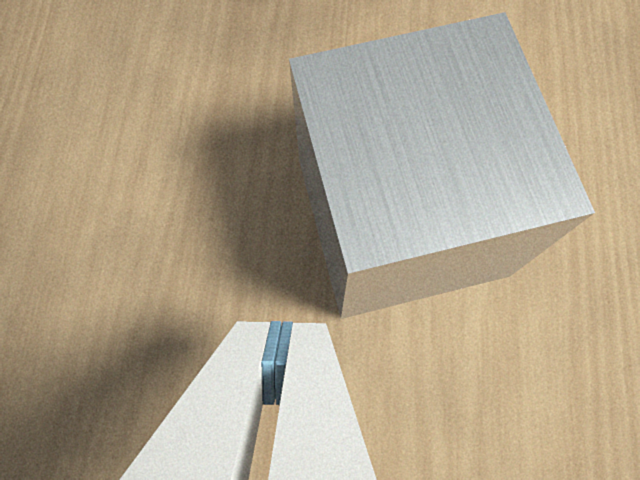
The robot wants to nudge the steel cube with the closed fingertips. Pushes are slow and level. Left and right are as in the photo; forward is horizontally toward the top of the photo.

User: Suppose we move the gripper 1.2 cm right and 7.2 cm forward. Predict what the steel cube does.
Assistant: It slides, and turns clockwise by about 15° (seen from above).

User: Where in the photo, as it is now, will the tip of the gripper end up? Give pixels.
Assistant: (332, 65)

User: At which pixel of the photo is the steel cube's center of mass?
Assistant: (414, 182)

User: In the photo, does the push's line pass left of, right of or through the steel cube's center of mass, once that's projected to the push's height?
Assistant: Left of it
